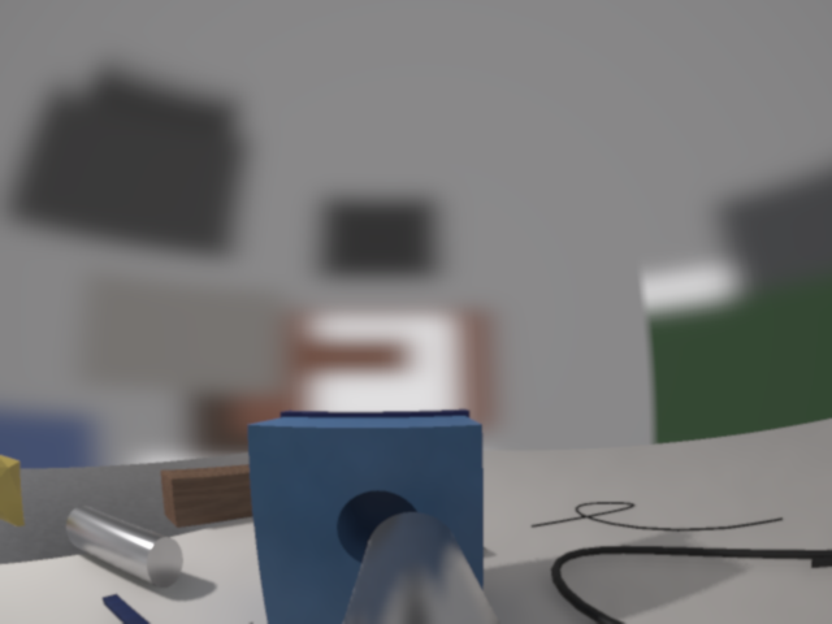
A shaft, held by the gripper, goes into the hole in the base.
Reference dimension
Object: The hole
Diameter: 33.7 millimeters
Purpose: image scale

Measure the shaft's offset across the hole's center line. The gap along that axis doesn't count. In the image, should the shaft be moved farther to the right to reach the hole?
No
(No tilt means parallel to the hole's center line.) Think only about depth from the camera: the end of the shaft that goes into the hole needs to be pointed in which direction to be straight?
Toward the camera
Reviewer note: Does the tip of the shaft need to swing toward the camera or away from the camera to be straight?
The tip needs to swing 6° toward the camera.
